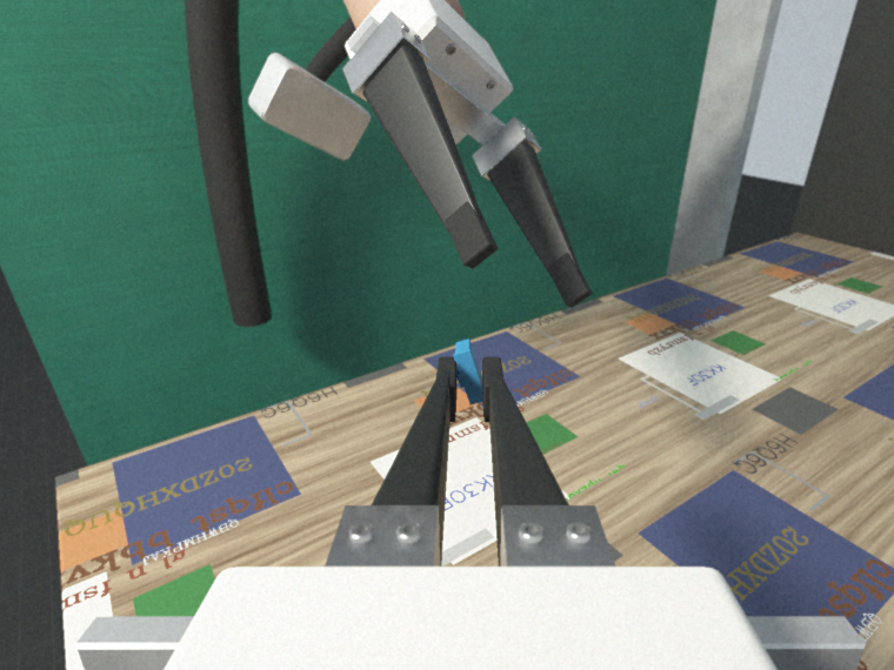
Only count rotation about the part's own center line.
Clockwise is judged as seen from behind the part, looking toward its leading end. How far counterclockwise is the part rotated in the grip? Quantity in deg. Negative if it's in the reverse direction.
18

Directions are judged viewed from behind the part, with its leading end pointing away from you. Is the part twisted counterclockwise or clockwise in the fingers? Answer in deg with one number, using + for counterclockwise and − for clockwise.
18

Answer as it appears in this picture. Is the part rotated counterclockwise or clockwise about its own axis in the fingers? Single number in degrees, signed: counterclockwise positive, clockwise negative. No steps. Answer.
18
